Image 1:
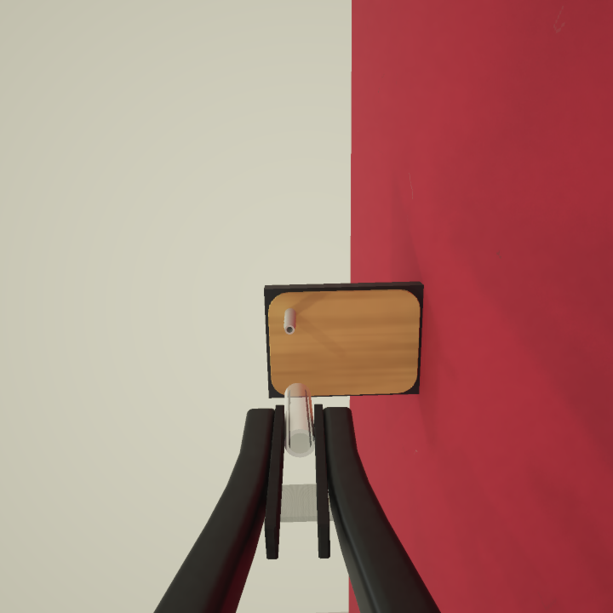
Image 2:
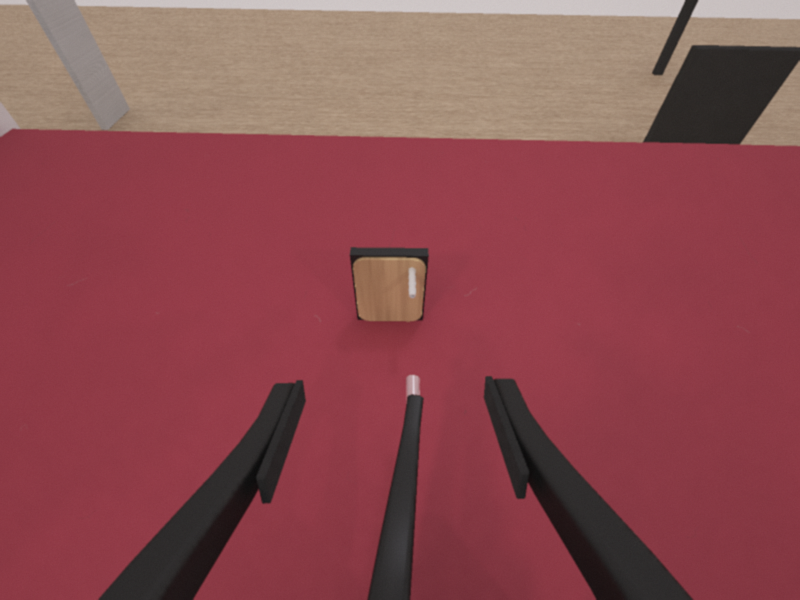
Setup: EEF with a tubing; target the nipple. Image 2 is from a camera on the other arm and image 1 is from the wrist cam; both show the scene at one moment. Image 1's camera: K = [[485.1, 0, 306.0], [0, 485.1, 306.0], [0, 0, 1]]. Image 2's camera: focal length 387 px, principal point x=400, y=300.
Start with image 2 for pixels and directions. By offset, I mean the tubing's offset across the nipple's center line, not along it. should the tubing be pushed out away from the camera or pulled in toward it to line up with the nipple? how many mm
pulled in toward the camera, 3.3 mm
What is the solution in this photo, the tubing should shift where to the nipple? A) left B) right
B
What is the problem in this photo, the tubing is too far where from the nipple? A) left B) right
A
